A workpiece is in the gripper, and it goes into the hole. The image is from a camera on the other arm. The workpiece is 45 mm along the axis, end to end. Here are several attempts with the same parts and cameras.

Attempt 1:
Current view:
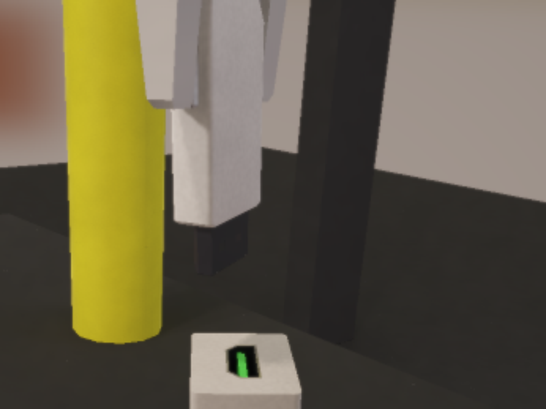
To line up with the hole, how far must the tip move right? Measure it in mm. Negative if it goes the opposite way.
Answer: +5

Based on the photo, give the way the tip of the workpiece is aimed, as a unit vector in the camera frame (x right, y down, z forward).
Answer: [0.00, 0.90, 0.43]

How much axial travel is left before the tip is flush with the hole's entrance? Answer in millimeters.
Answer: 17 mm

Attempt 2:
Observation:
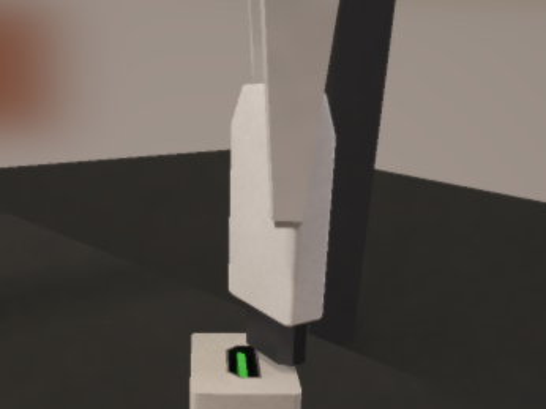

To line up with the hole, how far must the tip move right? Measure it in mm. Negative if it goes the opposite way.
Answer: -5

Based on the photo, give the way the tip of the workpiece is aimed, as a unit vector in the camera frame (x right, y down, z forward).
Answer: [-0.01, 0.89, 0.46]

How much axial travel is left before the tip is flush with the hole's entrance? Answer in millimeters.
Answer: 2 mm

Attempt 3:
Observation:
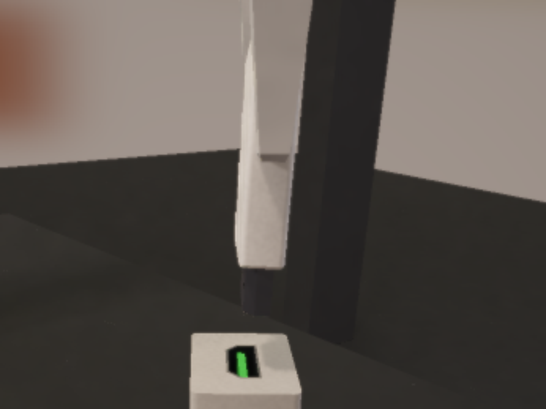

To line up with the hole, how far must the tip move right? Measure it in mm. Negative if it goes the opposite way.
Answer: -2

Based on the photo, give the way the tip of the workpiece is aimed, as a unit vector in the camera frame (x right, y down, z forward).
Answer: [-0.05, 0.91, 0.41]

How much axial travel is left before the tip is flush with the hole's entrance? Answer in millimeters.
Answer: 11 mm

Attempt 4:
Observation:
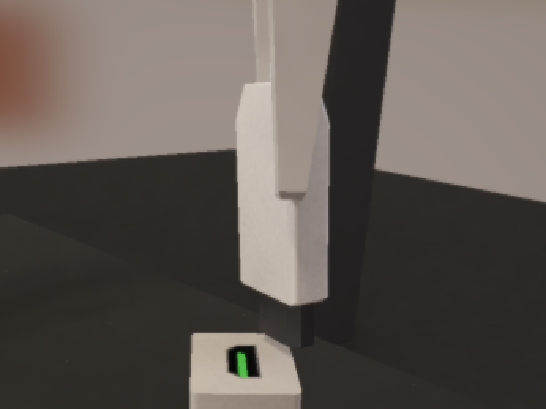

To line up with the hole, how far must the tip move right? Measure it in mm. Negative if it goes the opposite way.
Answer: -7

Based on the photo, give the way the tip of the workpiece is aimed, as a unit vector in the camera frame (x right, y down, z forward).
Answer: [0.04, 0.92, 0.39]

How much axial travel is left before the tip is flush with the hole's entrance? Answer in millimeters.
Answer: 2 mm

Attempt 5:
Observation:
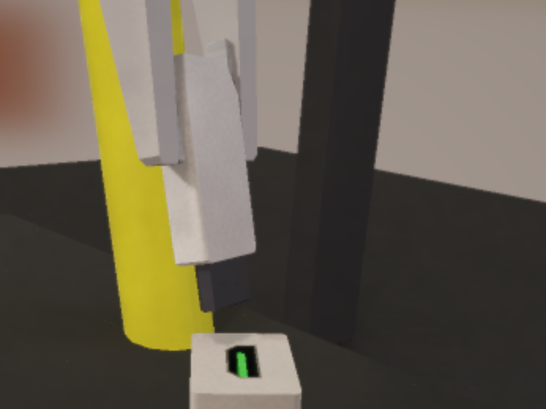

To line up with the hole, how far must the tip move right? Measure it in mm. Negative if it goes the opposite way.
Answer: +4

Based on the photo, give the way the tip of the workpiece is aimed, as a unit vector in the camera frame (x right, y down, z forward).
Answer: [0.13, 0.97, 0.21]

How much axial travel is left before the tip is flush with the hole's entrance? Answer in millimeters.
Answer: 6 mm

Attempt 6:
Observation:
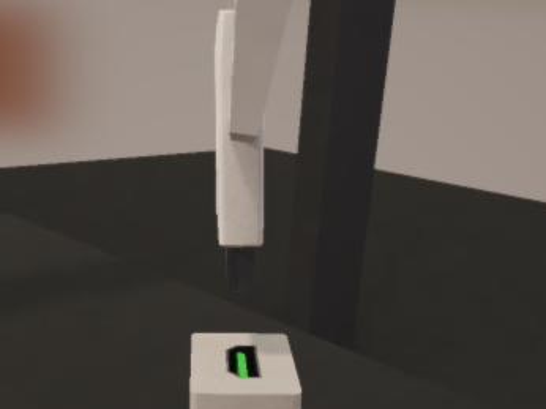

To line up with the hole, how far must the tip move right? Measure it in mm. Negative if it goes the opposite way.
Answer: +1

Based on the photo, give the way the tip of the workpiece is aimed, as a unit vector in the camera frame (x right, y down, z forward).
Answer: [0.02, 0.90, 0.44]

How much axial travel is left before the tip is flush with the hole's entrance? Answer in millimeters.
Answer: 13 mm

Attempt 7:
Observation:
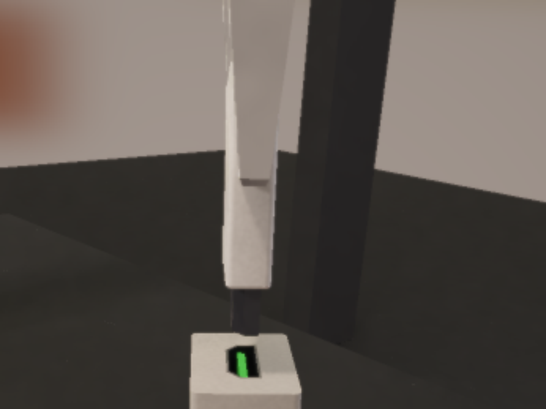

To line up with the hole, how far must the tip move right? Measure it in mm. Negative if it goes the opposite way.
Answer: 0

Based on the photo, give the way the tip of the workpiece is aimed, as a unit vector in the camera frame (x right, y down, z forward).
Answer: [-0.02, 0.91, 0.41]

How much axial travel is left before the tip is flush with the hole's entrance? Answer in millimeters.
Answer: 7 mm

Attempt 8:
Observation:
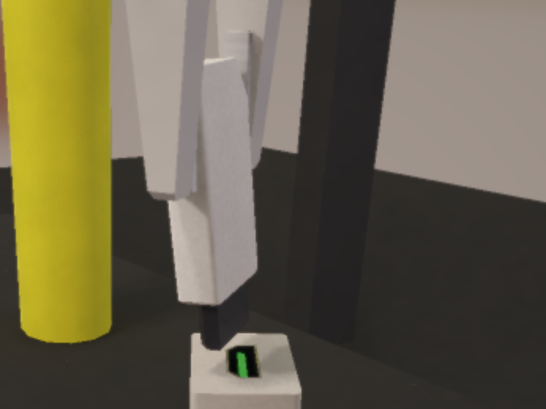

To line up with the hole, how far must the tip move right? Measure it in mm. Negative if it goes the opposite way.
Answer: +3

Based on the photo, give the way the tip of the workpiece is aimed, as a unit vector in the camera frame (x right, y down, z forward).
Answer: [0.08, 0.90, 0.42]

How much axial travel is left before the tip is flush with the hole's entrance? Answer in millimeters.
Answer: 6 mm
